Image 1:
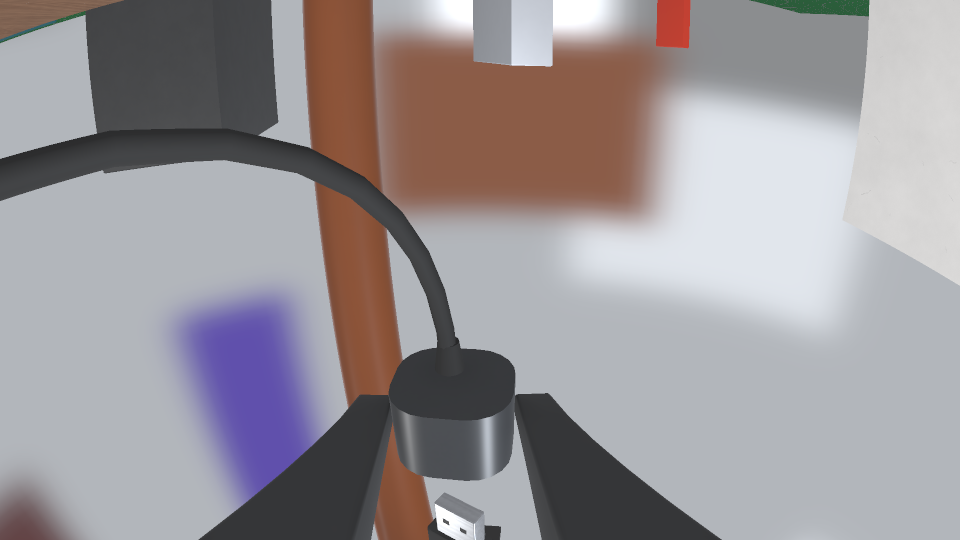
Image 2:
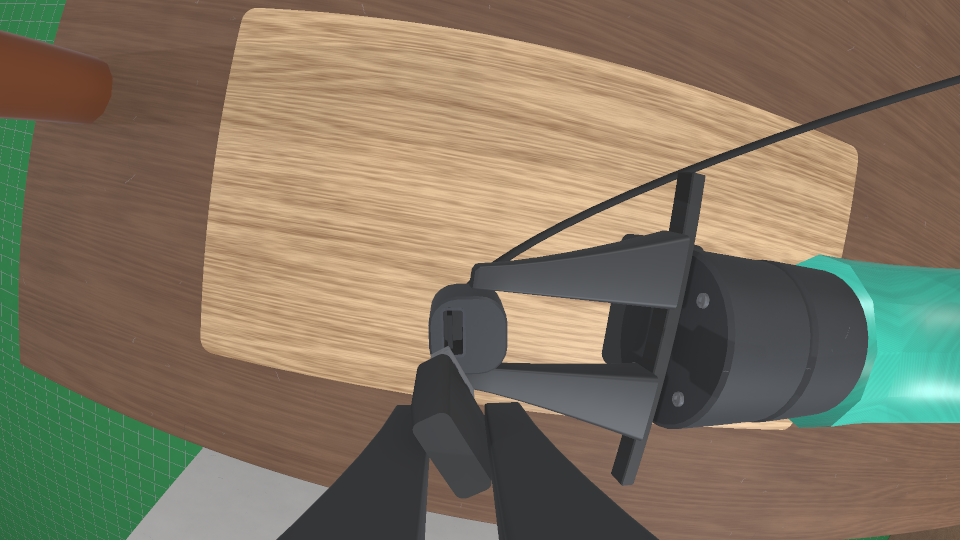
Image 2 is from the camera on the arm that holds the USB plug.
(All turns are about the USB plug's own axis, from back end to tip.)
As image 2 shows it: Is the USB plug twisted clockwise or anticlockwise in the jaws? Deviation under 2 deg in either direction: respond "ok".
anticlockwise

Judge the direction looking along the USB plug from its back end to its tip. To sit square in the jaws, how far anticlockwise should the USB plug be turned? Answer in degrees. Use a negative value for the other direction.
-26.8

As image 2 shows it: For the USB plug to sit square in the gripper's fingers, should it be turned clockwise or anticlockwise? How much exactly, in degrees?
clockwise, 26.8 deg

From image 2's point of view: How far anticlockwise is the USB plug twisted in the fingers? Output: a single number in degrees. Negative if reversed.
26.8
